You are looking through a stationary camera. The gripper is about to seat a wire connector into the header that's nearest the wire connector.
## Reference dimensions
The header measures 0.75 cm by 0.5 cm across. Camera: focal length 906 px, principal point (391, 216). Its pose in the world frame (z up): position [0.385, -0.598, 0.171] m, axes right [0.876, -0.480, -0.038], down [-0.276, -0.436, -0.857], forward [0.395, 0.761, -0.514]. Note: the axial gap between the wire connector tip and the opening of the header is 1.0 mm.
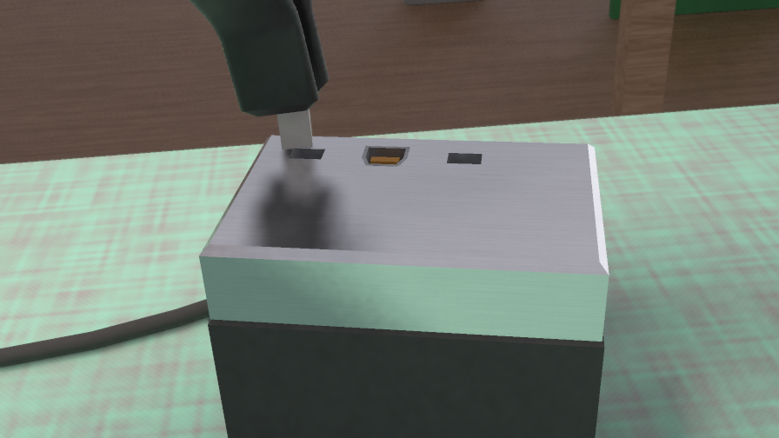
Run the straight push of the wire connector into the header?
No. Tilt the wire connector's top 2.1 degrees away from the camera, pivoting on its bottom. Twist it 12.9 degrees clockwise, as seen from its top. Move the wire connector 0.19 cm right and 0.33 cm towards the camera. Then guide it straight in.

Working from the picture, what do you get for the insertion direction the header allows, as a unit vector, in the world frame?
[0.00, 0.00, -1.00]

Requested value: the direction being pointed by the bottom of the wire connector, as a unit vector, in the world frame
[0.04, 0.03, -1.00]

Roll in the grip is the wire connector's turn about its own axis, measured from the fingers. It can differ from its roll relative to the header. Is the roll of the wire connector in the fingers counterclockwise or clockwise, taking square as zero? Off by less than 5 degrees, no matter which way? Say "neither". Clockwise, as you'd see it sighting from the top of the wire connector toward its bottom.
counterclockwise

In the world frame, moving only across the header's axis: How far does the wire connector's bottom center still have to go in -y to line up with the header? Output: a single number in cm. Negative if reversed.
0.38

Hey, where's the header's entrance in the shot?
(307, 153)

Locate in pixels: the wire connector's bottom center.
(297, 144)

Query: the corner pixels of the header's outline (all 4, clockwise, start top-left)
(293, 148), (325, 149), (320, 159), (288, 158)

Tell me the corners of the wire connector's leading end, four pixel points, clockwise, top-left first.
(282, 141), (312, 138), (312, 147), (282, 150)

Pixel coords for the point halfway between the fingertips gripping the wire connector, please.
(287, 102)

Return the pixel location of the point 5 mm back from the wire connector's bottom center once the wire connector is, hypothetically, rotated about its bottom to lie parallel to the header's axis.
(295, 124)

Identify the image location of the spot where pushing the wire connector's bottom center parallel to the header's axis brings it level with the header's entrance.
(297, 148)
